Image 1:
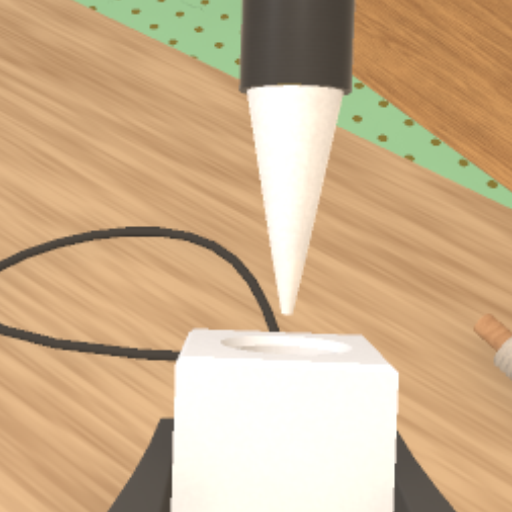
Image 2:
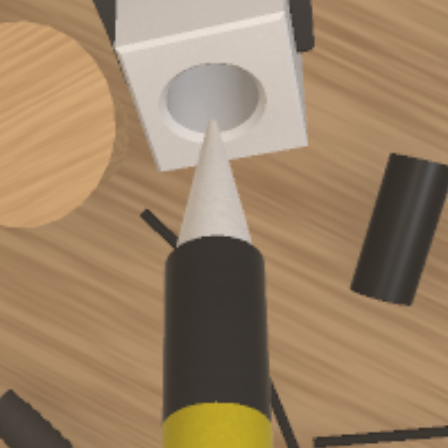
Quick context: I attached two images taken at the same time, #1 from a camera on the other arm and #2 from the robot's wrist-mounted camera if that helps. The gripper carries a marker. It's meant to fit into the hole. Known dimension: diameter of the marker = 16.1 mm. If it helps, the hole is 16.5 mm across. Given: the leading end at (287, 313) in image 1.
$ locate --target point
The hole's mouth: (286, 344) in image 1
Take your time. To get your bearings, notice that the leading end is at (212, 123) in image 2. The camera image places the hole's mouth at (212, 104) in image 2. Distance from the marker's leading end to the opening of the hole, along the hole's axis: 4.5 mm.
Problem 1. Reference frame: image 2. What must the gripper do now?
It's lined up and straight, so push it straight in.
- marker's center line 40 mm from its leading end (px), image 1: (296, 36)
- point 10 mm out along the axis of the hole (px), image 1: (288, 276)
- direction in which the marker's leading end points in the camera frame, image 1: [-0.03, 1.00, 0.04]
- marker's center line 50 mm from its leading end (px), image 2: (215, 360)
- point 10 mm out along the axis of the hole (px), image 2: (212, 146)
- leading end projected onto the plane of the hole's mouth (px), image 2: (212, 104)
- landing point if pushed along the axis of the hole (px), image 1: (286, 344)
